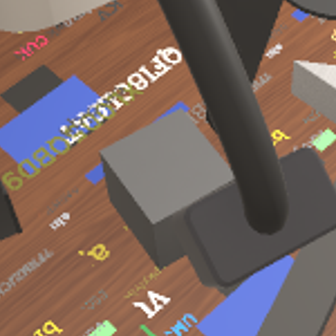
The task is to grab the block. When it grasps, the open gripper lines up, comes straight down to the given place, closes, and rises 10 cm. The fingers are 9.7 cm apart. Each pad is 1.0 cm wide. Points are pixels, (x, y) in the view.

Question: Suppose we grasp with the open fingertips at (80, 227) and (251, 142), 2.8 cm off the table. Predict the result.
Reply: It's held firmly, and lifts cleanly.
